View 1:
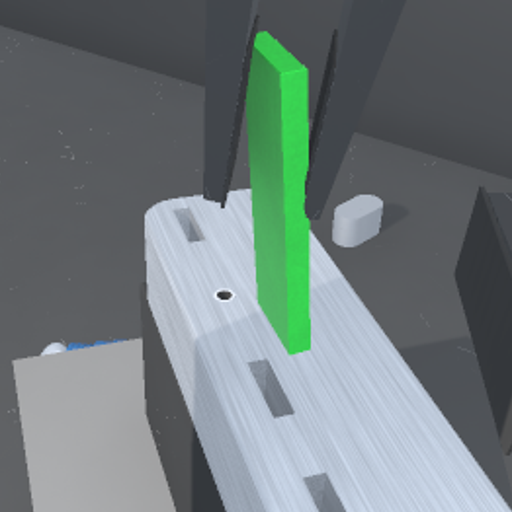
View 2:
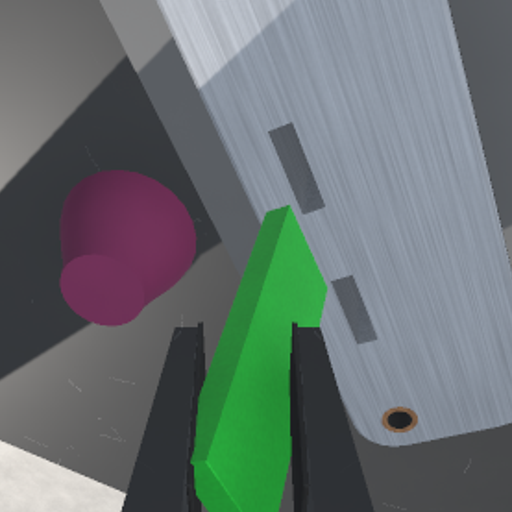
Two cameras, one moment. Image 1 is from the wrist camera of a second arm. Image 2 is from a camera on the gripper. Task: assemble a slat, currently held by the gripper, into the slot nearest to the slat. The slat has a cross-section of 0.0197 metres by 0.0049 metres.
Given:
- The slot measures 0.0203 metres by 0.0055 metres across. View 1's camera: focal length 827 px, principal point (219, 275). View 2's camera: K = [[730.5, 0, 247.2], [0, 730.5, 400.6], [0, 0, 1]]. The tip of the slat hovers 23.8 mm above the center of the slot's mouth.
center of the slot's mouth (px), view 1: (270, 387)
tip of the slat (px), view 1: (283, 325)
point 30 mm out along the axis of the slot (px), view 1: (277, 288)
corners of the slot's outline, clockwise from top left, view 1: (246, 362), (267, 358), (295, 413), (273, 418)
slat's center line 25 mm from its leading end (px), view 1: (279, 232)
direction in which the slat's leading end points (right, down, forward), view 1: [0.07, 0.80, 0.60]
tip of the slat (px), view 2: (298, 250)
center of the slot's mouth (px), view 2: (297, 170)
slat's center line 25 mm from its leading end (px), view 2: (275, 331)
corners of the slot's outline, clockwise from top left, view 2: (267, 131), (292, 122), (325, 207), (302, 214)
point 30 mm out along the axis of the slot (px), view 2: (286, 243)
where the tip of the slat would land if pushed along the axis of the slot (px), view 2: (305, 193)
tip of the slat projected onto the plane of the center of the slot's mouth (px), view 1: (277, 402)
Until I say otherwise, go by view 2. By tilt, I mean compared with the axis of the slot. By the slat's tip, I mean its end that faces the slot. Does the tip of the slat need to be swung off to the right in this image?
No.
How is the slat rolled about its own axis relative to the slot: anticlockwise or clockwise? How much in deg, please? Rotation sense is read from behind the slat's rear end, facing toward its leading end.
1° anticlockwise
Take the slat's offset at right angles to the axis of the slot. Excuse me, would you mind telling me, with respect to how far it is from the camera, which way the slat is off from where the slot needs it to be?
Too far from the camera
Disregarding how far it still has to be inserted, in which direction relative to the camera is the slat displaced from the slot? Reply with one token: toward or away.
away
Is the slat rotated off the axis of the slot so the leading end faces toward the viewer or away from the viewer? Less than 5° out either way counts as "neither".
neither
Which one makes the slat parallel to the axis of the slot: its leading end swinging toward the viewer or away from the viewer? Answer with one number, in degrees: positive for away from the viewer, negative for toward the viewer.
2
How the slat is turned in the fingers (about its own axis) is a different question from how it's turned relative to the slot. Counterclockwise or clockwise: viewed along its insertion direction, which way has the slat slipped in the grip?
It has slipped counterclockwise in the grip.
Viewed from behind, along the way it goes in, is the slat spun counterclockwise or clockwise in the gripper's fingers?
counterclockwise
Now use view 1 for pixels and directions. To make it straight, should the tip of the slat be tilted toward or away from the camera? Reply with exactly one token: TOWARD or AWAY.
TOWARD
